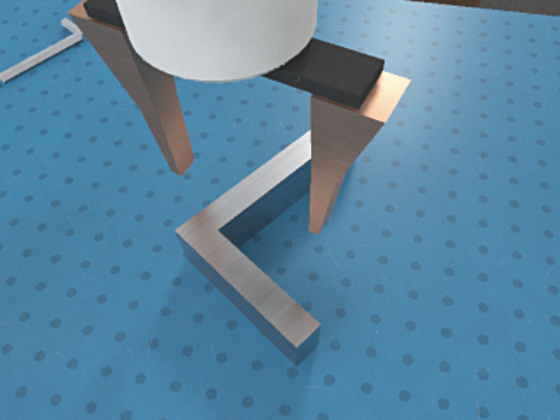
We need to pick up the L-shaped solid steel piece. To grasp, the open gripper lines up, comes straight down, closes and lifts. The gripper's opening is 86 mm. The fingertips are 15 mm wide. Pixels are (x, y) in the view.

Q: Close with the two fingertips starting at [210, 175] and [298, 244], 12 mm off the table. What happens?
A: It's held firmly, and lifts cleanly.
